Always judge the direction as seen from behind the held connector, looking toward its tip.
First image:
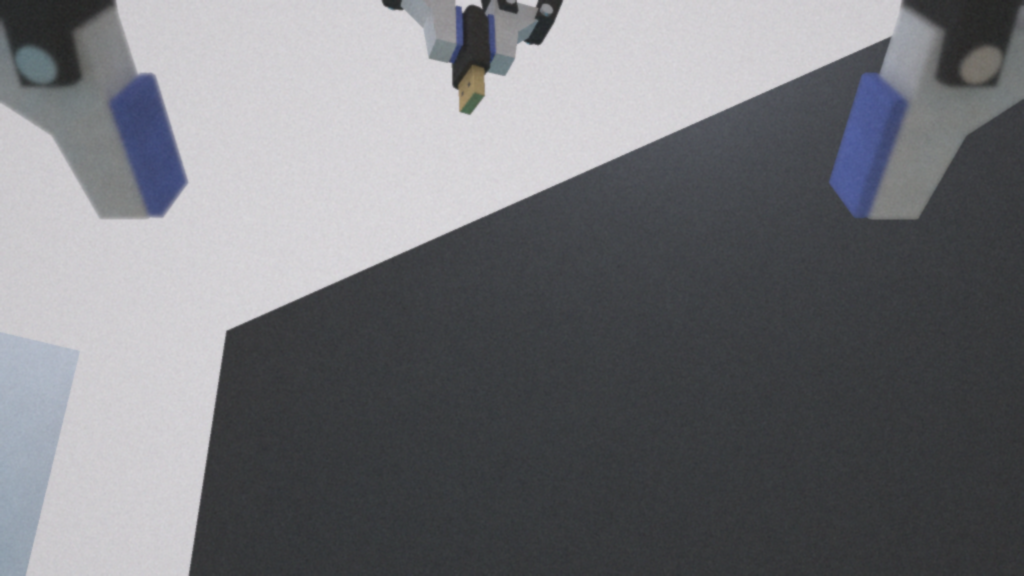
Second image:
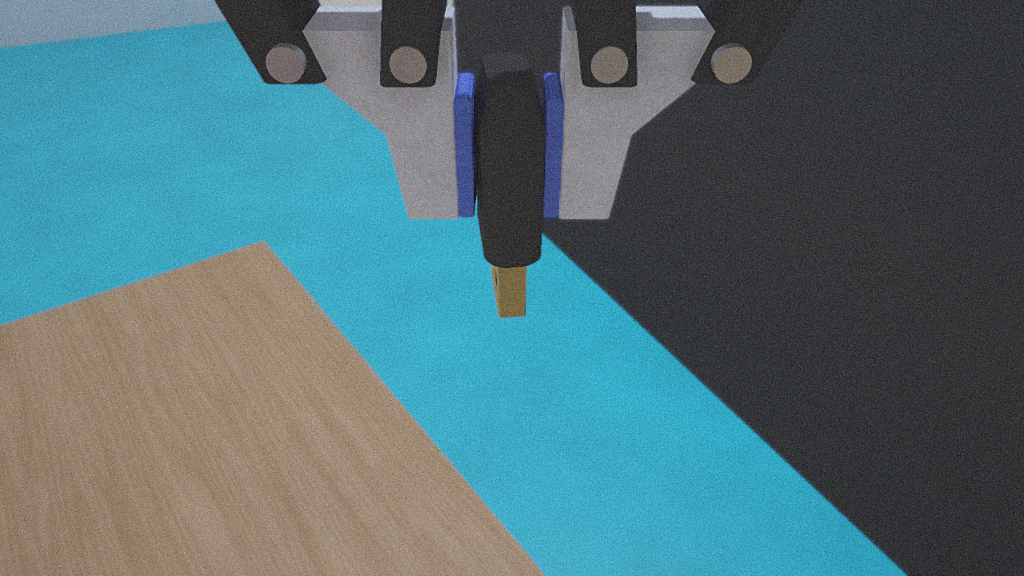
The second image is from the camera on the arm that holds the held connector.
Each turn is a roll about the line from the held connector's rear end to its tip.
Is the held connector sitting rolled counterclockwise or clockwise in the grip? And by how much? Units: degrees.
Counterclockwise, 7 deg
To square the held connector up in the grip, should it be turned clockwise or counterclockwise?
Clockwise
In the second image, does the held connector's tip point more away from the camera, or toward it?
Away
